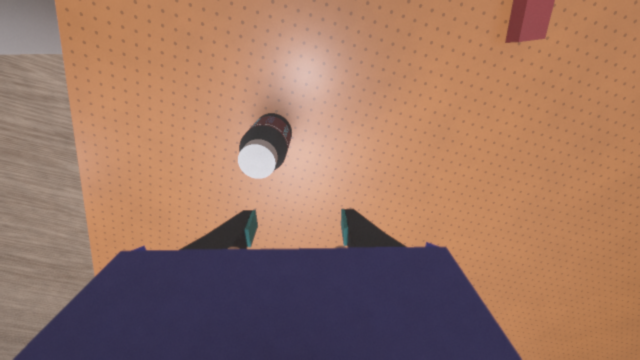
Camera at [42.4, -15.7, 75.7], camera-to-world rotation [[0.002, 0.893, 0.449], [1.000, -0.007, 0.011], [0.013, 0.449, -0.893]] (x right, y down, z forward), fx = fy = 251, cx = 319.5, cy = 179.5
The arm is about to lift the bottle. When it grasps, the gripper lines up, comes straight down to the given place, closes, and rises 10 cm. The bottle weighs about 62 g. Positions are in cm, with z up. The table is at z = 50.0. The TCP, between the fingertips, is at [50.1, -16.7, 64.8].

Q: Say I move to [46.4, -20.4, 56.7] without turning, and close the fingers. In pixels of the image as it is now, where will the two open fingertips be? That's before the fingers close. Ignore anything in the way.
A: [224, 114] and [283, 114]

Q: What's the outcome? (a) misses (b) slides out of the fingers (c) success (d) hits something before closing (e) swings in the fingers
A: a

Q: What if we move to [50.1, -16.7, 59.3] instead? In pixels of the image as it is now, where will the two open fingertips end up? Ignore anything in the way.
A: [273, 173] and [334, 172]

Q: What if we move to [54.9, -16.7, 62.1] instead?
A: [273, 251] and [335, 251]

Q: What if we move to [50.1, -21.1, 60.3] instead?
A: [206, 180] and [271, 179]

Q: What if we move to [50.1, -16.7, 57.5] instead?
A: [276, 163] and [332, 163]

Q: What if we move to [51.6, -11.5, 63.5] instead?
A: [350, 225] and [423, 224]

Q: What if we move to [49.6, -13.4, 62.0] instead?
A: [319, 185] and [390, 184]

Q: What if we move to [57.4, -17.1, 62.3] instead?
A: [270, 280] and [329, 279]

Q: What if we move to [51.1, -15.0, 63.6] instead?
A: [293, 219] and [368, 219]
